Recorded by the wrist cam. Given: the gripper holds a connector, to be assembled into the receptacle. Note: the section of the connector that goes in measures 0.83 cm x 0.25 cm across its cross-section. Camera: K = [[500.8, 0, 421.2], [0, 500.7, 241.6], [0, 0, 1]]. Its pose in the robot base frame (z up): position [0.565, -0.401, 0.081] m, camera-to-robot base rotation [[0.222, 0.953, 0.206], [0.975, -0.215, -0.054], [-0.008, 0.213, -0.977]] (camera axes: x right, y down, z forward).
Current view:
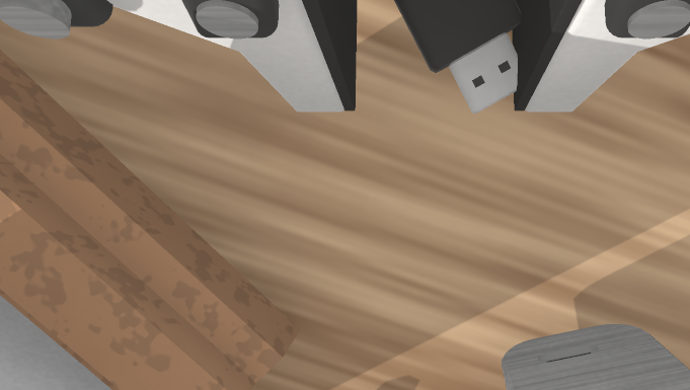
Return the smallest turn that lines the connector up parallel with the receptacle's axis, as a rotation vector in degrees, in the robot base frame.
[0, -1, -16]
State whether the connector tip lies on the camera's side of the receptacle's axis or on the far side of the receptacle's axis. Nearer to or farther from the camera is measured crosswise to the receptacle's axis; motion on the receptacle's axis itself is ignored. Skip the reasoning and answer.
Camera's side
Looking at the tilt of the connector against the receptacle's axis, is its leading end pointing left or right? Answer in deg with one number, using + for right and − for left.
15
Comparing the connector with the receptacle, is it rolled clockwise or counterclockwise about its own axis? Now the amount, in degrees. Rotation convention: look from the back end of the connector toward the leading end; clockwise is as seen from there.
1 degree counterclockwise
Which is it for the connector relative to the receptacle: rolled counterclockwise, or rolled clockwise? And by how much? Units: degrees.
1 degree counterclockwise
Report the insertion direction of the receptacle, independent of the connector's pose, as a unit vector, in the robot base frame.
[1.00, 0.00, 0.00]
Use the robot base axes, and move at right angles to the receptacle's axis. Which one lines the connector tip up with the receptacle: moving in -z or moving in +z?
-z
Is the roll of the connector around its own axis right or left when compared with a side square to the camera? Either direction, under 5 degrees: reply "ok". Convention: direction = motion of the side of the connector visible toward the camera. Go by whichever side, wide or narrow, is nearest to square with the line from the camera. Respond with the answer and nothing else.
Right
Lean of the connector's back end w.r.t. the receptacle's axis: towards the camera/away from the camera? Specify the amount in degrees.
4 degrees towards
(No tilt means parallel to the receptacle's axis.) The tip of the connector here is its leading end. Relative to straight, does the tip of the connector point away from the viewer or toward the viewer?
away
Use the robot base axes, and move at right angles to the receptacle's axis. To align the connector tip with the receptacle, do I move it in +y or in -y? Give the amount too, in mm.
3 mm +y
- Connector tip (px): x=501, y=99
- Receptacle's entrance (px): x=568, y=353
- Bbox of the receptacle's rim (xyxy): [538, 344, 598, 362]
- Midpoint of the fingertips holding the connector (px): x=434, y=29
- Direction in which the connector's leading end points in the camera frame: [0.48, 0.85, 0.20]
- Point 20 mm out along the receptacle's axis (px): x=544, y=221
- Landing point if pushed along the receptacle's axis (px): x=550, y=359
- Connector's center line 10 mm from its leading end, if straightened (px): x=486, y=18
